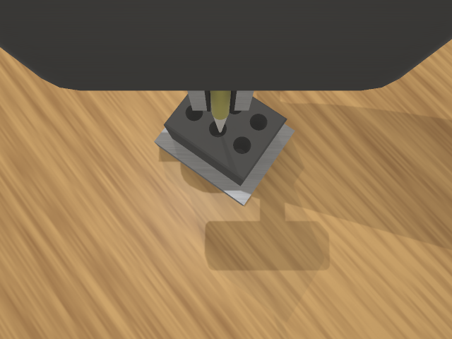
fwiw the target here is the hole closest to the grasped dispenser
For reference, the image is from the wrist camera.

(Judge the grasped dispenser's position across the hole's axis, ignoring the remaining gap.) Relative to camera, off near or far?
Near

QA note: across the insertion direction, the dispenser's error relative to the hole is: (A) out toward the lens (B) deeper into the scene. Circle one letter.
A

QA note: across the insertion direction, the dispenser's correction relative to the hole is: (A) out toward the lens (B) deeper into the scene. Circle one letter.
B

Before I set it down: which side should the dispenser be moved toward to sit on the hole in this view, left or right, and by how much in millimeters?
Left, 2 millimeters

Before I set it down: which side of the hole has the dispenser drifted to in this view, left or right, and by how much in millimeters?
Right, 2 millimeters
